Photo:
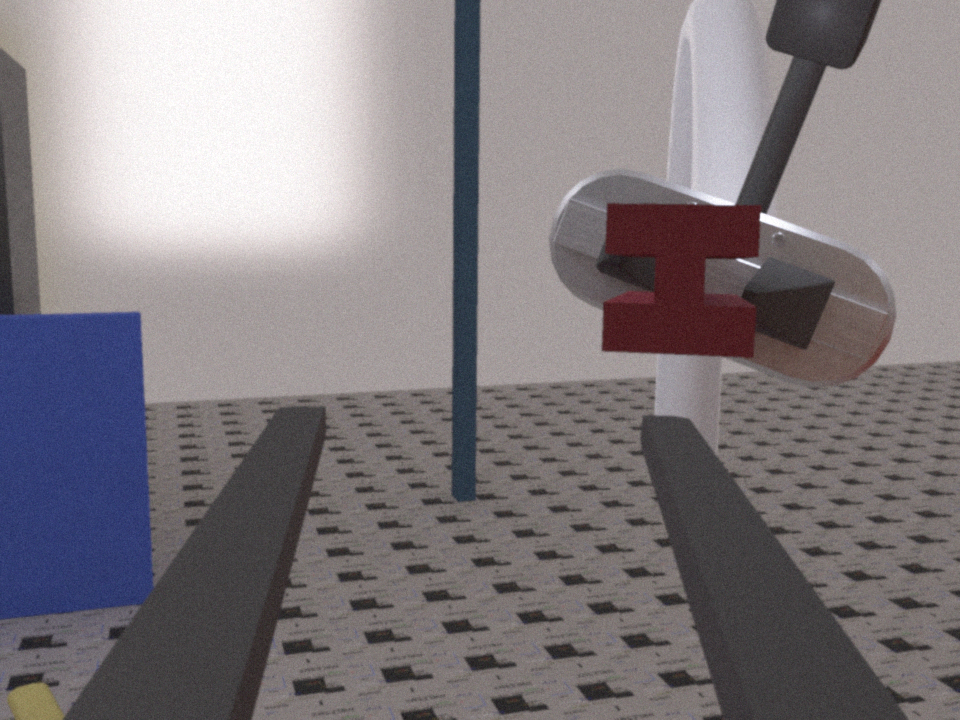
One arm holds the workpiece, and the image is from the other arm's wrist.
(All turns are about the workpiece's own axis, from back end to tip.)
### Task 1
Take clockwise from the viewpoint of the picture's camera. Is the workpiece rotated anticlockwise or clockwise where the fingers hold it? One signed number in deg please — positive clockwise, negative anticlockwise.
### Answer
-19
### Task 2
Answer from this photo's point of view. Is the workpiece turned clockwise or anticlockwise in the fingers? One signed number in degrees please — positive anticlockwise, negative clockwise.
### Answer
19
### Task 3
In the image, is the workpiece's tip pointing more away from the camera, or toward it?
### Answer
toward
